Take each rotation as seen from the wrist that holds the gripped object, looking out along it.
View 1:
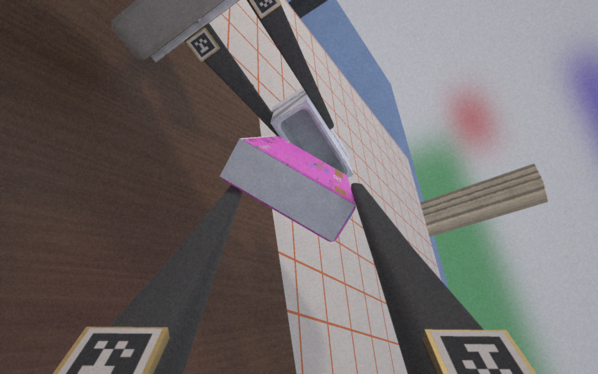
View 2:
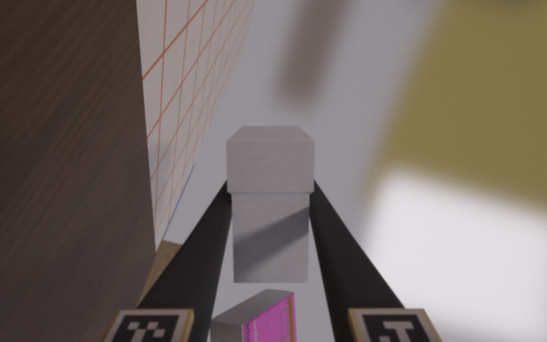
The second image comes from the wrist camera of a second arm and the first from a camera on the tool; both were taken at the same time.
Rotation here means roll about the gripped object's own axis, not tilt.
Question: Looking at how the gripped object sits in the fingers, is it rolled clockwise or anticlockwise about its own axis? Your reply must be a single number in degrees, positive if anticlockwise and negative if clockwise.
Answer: -29
